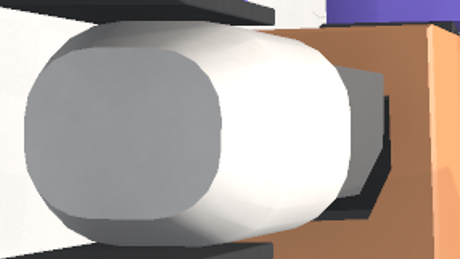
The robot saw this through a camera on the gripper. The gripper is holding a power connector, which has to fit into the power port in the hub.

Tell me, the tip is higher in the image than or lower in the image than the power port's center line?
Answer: Higher

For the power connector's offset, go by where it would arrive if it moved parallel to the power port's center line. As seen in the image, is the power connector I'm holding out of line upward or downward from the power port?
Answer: upward

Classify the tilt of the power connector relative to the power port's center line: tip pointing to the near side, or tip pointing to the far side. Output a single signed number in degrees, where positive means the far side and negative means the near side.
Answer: -3

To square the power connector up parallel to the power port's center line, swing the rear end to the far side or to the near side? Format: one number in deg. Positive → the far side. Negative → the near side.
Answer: -3

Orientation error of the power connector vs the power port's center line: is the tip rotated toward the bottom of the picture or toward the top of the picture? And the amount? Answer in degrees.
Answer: 1° down

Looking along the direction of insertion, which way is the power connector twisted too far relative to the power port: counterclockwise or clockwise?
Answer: clockwise

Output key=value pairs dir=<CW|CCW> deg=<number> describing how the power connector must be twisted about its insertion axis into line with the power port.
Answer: dir=CCW deg=2
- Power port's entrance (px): [309, 159]
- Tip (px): [304, 134]
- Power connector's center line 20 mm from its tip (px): [223, 133]
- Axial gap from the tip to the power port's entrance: 1.1 mm
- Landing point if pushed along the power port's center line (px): [307, 133]
